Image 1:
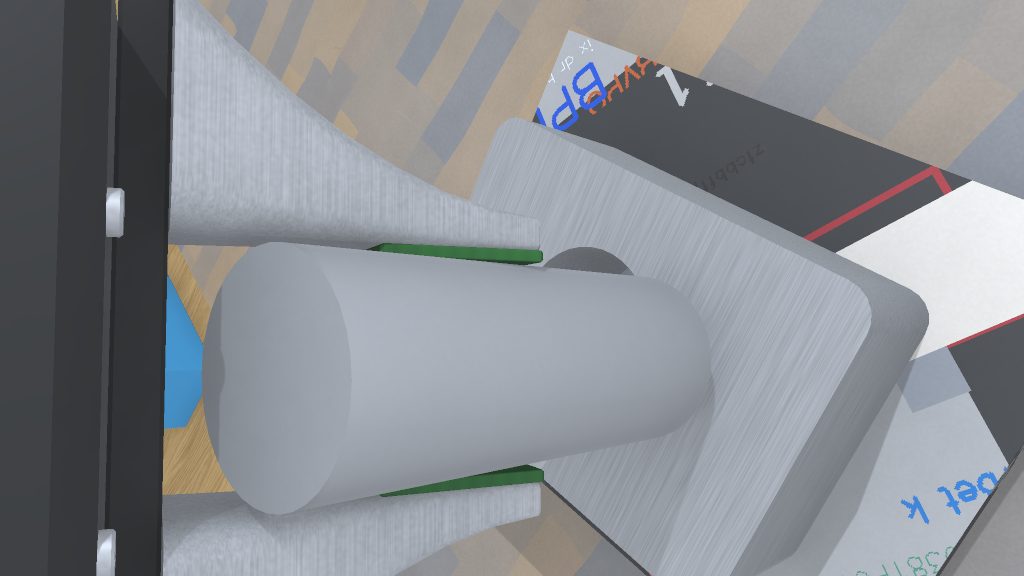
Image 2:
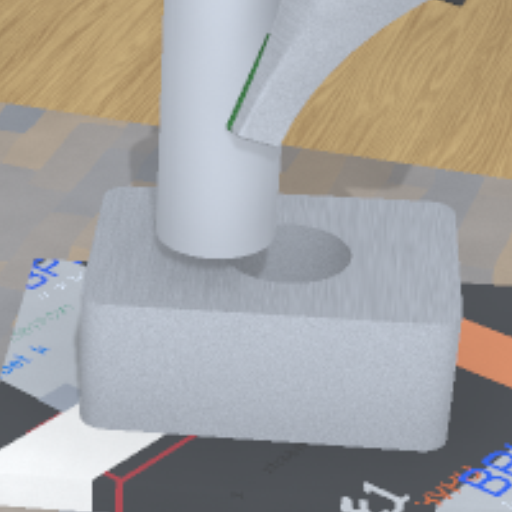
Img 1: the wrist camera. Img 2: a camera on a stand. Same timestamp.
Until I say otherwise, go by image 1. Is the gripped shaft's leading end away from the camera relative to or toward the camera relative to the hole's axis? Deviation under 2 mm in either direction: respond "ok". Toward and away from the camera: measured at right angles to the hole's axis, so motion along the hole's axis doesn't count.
Toward

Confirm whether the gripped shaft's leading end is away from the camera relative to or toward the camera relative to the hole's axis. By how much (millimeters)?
Toward, 17.3 mm

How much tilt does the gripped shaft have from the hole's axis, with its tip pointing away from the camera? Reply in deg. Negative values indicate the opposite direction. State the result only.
0

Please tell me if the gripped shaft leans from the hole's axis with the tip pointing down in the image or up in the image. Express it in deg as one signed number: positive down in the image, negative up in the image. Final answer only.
0

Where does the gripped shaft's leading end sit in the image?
[636, 357]

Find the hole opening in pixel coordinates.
[581, 324]

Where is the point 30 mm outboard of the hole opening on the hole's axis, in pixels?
[481, 323]

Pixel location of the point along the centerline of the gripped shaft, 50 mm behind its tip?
[439, 367]

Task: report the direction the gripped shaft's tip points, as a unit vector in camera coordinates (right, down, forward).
[0.66, 0.04, 0.75]

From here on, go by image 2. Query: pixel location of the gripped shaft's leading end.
[215, 230]

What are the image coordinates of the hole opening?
[287, 252]

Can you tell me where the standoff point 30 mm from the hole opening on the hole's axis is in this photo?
[295, 144]

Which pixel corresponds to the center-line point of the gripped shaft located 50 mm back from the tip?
[225, 43]

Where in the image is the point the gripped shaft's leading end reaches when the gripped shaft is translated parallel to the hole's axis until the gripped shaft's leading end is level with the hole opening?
[214, 254]

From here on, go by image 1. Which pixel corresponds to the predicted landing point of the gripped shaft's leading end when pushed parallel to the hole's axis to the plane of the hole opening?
[655, 356]
